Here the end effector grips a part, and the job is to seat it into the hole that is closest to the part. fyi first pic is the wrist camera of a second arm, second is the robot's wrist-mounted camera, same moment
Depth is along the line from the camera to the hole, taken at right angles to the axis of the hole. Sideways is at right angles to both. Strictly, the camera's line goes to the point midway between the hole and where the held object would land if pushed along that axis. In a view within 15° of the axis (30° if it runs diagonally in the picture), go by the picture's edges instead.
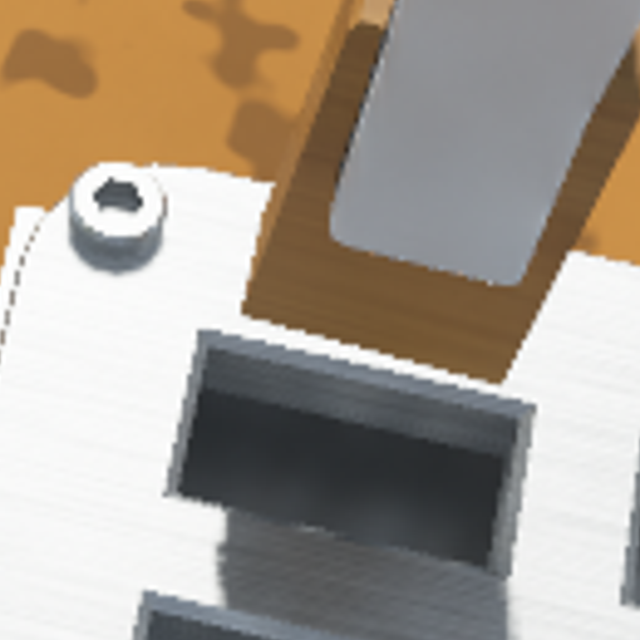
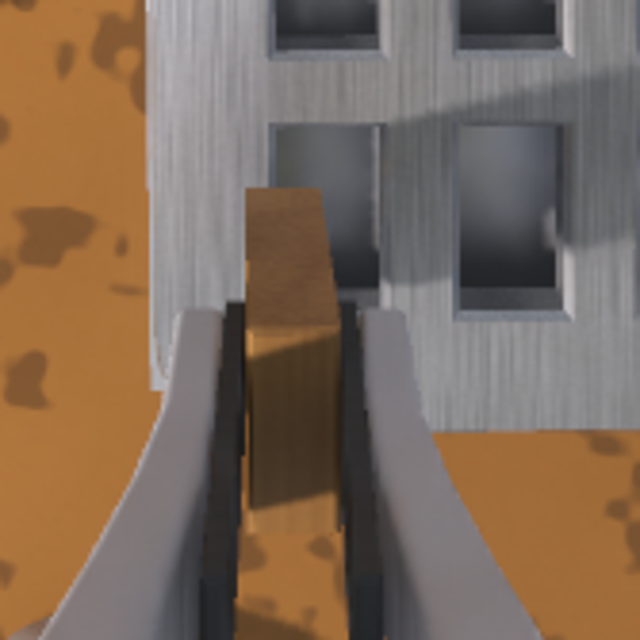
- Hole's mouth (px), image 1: x=350, y=449
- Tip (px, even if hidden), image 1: x=378, y=303
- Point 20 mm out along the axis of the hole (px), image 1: x=399, y=283
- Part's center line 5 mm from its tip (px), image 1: x=395, y=264
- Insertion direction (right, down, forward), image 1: [0.02, 0.61, 0.79]
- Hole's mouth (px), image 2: x=329, y=222
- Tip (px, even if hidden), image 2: x=282, y=268
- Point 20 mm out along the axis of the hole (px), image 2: x=334, y=313
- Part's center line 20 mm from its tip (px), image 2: x=288, y=356
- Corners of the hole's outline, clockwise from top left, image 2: x=275, y=130, x=381, y=129, x=382, y=314, x=277, y=315
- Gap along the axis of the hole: 9.7 mm
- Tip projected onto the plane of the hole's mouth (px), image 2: x=282, y=227
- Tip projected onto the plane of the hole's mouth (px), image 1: x=355, y=382

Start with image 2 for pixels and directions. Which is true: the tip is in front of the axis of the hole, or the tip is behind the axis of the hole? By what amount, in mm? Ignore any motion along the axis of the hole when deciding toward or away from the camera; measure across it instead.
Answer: 0.4 mm behind

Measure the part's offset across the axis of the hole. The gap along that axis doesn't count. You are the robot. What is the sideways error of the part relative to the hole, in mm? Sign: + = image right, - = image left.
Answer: -5.0 mm

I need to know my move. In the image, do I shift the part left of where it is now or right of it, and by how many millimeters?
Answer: Right of it, 5.0 mm

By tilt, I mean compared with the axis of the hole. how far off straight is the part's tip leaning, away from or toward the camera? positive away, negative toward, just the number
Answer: +4°
